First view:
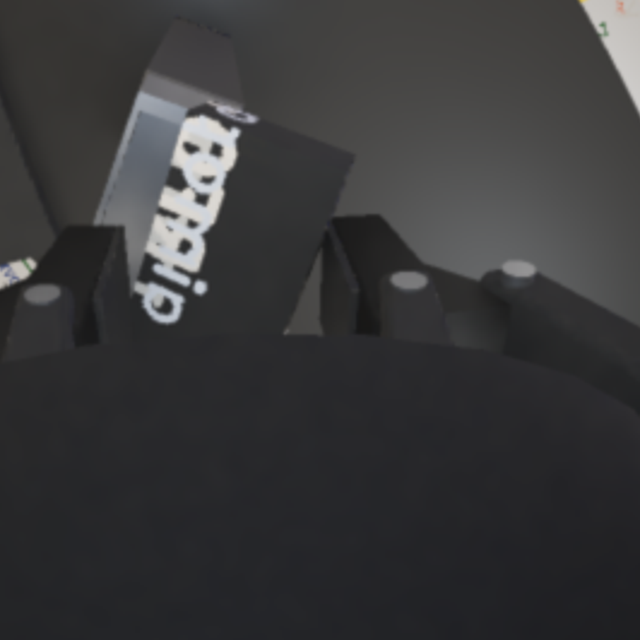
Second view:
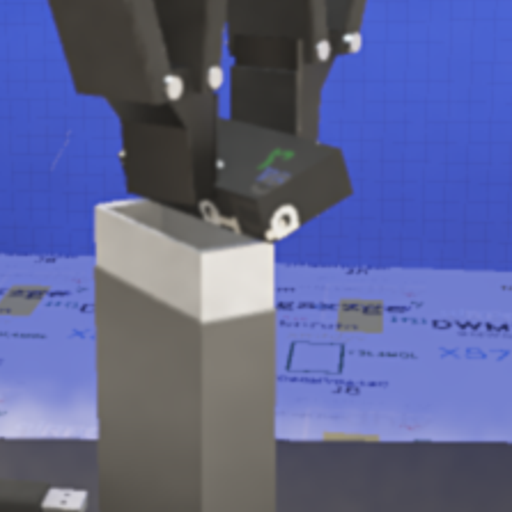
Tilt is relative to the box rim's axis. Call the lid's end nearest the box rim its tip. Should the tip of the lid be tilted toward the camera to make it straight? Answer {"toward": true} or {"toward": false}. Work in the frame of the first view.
{"toward": true}
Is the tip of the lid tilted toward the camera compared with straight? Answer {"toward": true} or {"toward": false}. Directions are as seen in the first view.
{"toward": false}
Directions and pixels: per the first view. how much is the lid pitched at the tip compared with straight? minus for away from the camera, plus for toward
-4.0°
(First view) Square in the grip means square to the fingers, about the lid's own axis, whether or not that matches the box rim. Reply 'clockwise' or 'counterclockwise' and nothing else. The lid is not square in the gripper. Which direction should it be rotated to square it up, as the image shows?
counterclockwise
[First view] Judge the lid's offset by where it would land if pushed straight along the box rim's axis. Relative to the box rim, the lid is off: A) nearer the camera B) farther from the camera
B
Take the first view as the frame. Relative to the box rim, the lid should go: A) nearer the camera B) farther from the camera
A
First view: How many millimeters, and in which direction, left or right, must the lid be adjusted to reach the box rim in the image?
15.9 mm, left
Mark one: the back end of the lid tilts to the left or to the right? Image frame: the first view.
left
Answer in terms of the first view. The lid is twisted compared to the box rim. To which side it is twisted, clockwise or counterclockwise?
Counterclockwise
